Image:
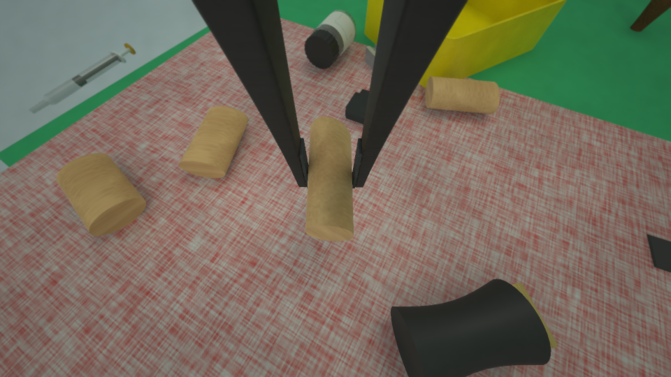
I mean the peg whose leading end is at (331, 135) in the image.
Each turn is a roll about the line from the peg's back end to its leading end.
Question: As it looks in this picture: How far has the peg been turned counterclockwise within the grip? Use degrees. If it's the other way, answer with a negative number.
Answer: 18
